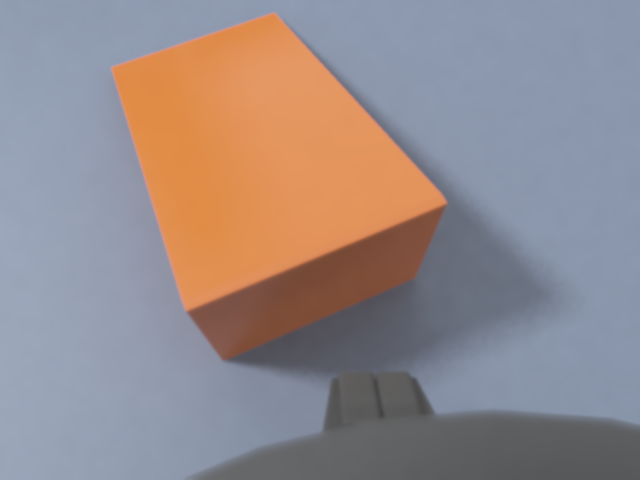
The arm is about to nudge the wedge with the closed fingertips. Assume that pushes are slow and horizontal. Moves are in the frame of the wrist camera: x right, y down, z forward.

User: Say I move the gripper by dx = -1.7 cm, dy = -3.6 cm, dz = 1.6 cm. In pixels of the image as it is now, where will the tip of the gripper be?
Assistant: [288, 215]

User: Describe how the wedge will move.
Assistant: It slides along with almost no turn.

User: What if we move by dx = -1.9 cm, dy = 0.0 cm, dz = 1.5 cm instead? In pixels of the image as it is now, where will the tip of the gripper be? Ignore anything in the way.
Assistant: [277, 380]
